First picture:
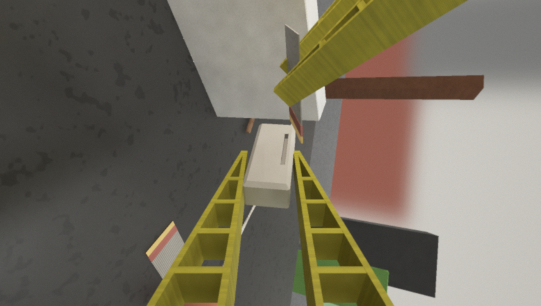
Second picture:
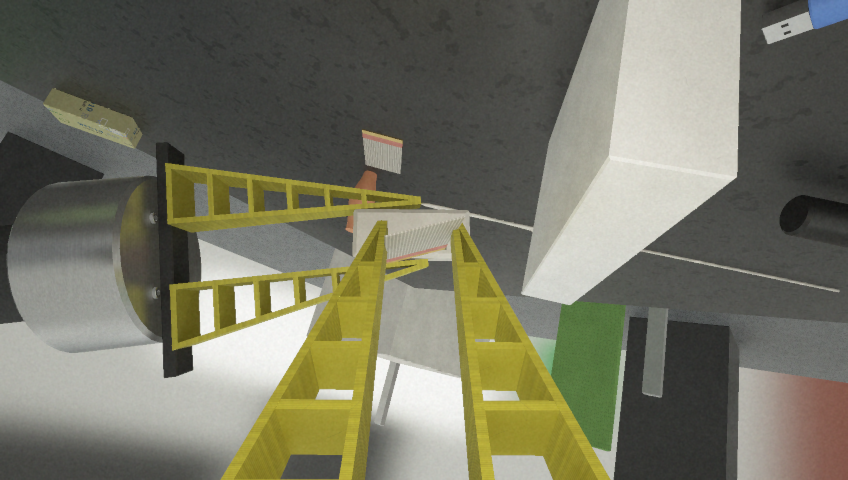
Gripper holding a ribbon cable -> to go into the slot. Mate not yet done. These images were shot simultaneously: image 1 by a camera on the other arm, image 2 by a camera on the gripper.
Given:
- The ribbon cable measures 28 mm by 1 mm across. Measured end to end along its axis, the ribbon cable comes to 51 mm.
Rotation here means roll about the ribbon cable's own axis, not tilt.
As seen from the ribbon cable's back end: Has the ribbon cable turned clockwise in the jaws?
no

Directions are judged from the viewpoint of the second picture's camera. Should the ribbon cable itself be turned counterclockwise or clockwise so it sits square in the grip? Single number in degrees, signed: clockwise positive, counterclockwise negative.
+16

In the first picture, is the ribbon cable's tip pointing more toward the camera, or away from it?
away

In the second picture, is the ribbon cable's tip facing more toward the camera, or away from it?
away
